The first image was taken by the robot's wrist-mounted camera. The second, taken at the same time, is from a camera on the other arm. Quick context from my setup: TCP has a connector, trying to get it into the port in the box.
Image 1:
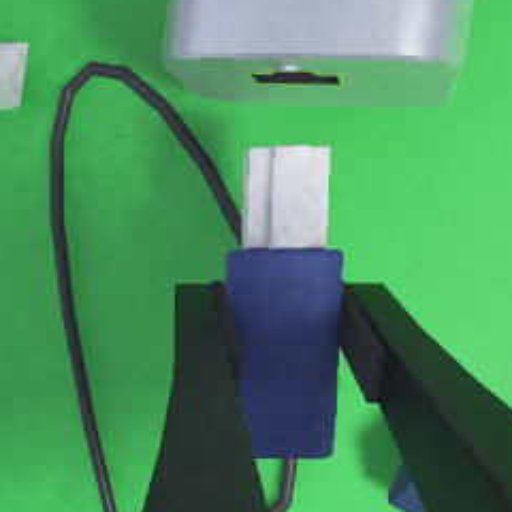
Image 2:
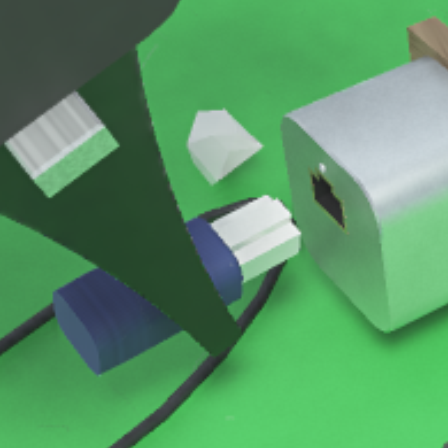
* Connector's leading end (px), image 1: (285, 149)
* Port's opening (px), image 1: (295, 79)
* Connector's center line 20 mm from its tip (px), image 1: (281, 282)
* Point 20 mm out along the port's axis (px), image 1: (277, 215)
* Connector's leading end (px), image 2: (283, 223)
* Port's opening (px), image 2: (328, 201)
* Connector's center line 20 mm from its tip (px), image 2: (198, 268)
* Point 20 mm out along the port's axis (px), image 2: (239, 240)
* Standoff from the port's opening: 10 mm
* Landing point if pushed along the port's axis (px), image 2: (328, 203)
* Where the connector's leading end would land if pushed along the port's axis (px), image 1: (295, 80)
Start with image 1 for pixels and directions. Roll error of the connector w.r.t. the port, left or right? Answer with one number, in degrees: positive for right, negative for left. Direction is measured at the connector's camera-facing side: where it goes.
16
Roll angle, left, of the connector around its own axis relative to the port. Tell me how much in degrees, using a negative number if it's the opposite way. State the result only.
-16
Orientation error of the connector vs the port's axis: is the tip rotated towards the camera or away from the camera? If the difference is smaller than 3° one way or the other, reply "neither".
neither
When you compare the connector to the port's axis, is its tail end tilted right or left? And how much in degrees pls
6° right
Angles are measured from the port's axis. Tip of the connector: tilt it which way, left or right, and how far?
6° to the right
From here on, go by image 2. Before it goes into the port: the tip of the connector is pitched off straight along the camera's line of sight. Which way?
Away from the lens
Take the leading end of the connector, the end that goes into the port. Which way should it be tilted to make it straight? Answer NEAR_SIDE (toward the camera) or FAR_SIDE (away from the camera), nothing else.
NEAR_SIDE
